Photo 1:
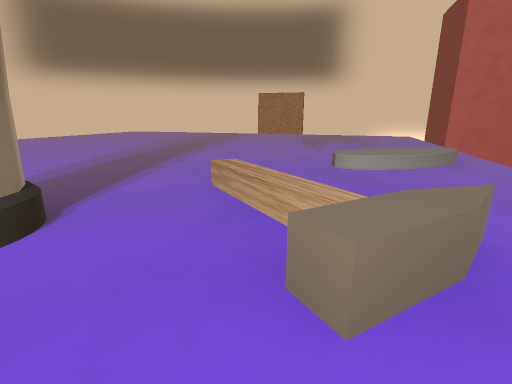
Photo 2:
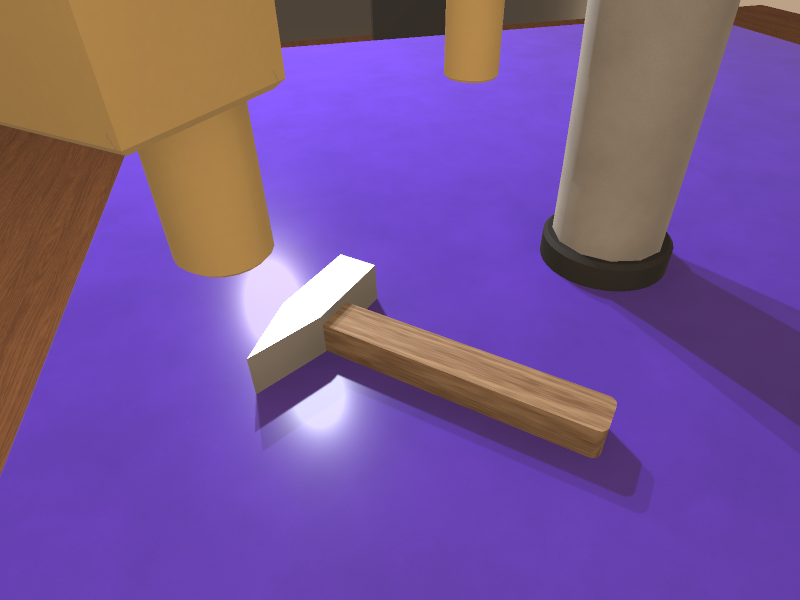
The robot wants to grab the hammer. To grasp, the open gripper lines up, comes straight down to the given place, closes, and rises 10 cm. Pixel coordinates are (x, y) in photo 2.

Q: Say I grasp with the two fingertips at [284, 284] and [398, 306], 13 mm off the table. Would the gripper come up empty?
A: No
